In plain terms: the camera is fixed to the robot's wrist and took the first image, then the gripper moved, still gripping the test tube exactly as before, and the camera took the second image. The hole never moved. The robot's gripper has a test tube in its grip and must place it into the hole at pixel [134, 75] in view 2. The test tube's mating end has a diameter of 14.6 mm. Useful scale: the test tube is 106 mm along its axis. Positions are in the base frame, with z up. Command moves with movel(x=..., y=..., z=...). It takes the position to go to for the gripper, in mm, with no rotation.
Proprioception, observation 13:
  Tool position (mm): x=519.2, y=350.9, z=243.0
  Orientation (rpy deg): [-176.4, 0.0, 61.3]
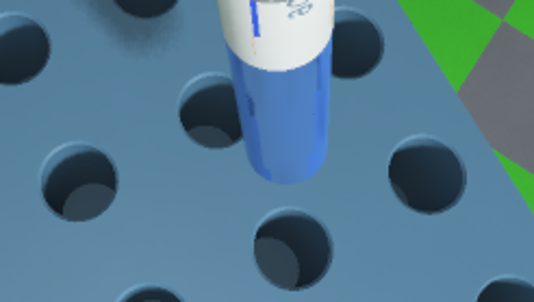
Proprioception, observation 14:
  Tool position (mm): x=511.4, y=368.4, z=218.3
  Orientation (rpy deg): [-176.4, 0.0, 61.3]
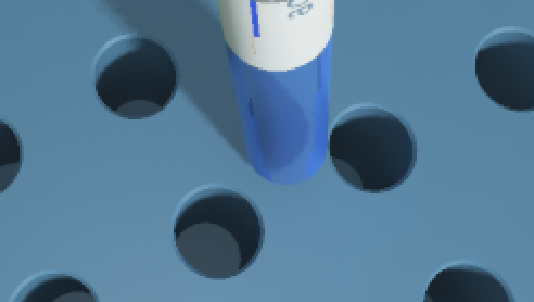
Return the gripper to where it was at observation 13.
movel(x=519.2, y=350.9, z=243.0)
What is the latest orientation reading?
[-176.4, 0.0, 61.3]
